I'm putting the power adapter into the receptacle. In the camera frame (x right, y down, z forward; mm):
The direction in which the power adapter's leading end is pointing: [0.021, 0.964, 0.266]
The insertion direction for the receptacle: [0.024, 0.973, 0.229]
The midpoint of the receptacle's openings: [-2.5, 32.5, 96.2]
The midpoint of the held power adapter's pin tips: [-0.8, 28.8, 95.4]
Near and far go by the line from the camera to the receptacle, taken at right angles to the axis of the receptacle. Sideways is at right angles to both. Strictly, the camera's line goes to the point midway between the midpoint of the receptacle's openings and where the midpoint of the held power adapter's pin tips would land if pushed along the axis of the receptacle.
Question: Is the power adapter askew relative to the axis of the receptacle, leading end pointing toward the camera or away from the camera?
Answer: Away
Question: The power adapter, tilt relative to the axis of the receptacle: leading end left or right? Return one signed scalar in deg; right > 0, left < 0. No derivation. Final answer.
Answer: 0
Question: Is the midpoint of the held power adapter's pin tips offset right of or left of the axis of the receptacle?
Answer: Right
